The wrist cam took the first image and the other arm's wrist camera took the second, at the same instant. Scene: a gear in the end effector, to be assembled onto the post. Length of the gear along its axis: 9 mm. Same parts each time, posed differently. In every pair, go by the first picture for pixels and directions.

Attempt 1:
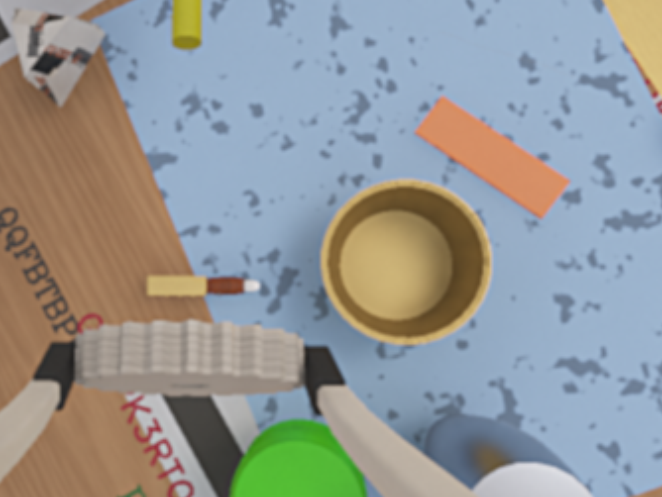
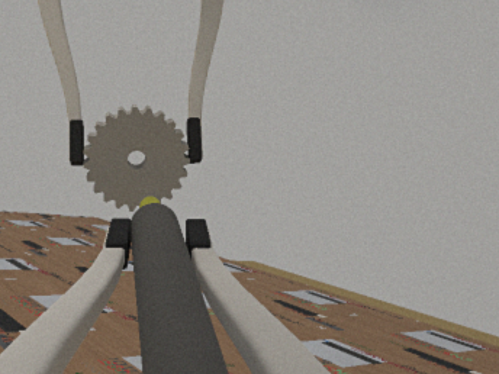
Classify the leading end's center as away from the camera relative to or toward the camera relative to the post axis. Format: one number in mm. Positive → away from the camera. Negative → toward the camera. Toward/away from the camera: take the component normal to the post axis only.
0
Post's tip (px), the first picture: [186, 43]

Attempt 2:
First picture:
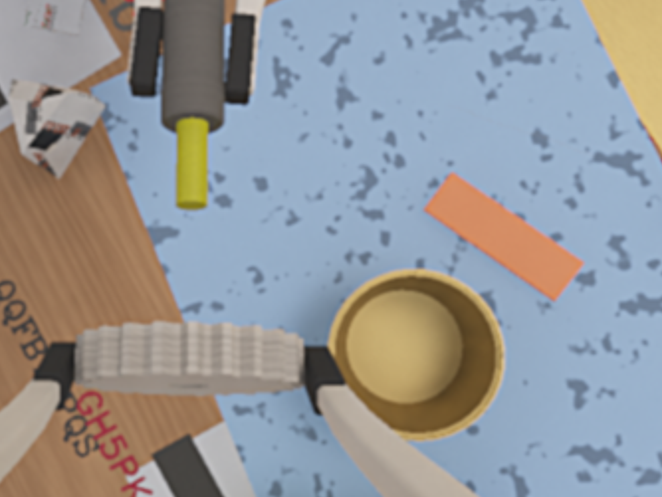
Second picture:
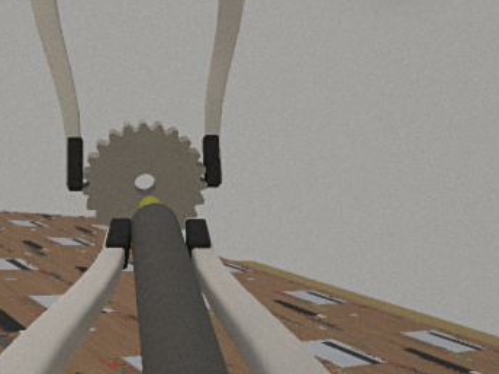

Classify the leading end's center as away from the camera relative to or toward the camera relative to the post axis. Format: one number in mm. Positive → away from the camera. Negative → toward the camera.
0
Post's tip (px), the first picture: [191, 205]

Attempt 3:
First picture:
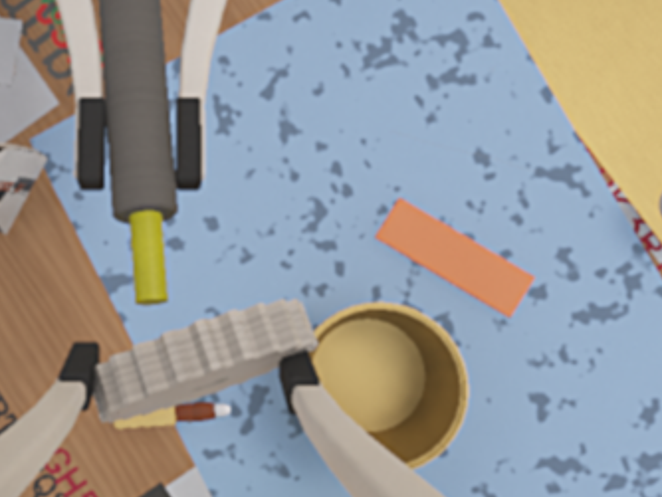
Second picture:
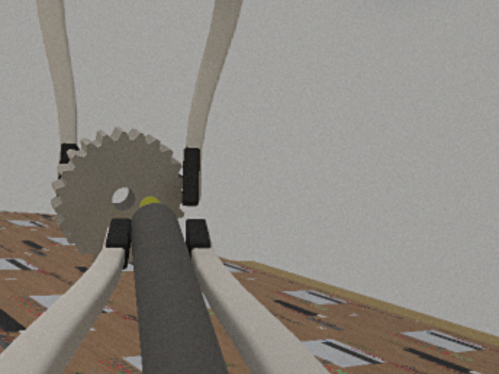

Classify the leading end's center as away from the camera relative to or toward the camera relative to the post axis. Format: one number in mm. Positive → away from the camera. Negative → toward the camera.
0
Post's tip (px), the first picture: [151, 302]

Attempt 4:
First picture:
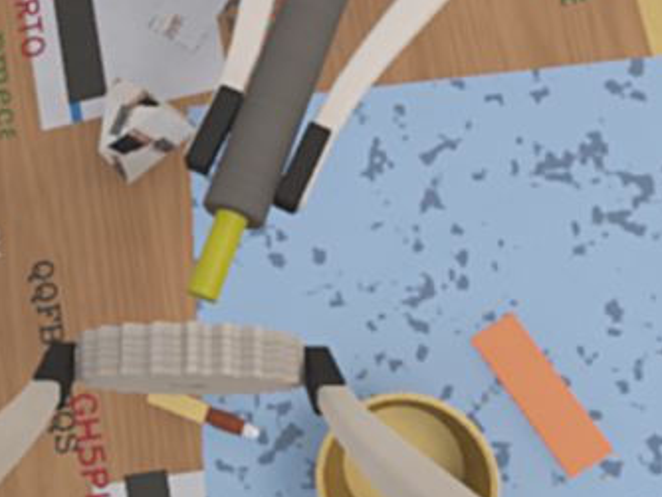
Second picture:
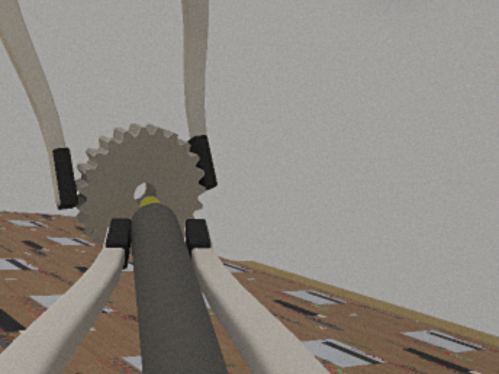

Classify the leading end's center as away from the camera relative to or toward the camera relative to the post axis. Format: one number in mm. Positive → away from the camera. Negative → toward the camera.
-1
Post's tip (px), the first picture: [201, 296]

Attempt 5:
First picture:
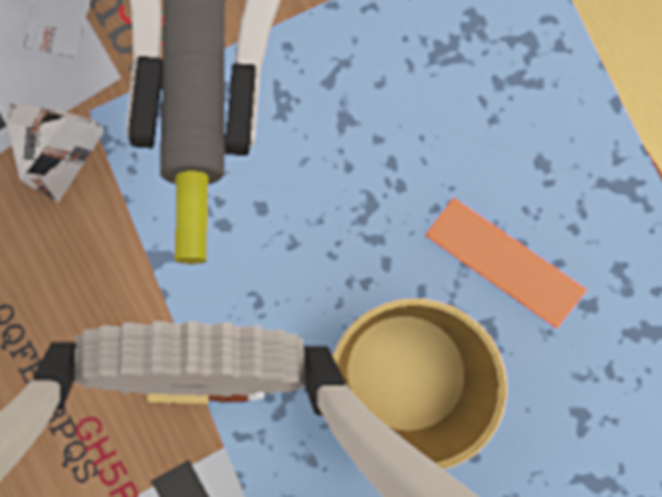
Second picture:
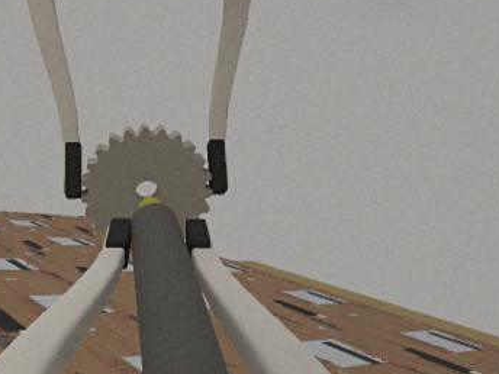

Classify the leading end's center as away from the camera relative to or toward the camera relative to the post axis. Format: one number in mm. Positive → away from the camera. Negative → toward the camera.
0
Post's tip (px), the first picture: [190, 261]

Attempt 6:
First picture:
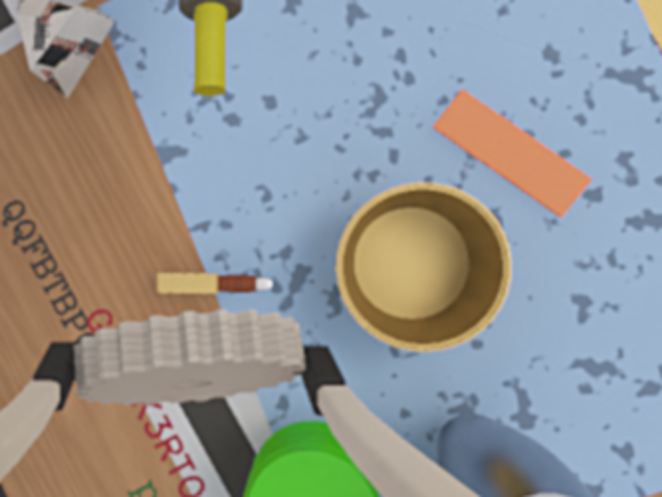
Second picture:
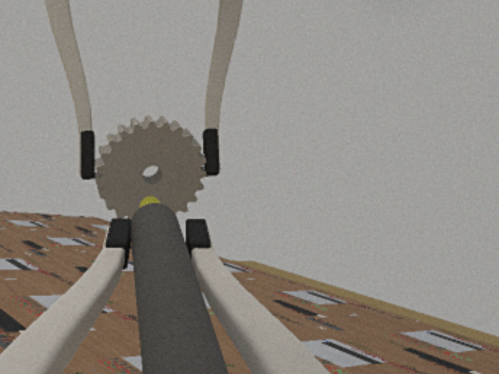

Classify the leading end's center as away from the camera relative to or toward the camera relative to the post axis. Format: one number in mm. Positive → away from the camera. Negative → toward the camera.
+3
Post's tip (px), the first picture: [209, 90]
